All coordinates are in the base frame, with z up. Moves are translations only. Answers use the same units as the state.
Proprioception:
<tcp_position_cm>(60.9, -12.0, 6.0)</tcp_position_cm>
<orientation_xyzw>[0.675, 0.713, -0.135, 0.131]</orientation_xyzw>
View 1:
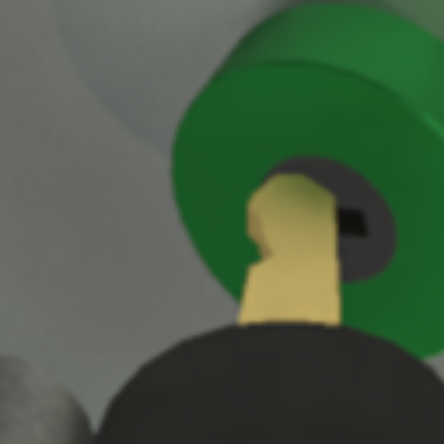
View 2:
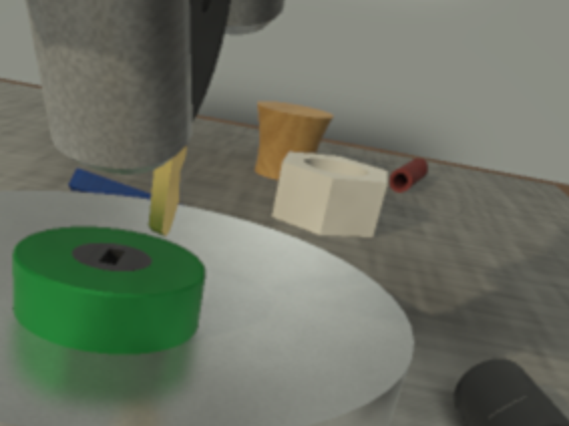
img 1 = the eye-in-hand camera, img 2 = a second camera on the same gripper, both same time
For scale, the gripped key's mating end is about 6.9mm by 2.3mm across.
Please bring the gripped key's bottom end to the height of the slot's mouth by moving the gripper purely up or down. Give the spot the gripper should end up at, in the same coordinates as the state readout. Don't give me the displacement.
(60.9, -12.0, 5.4)
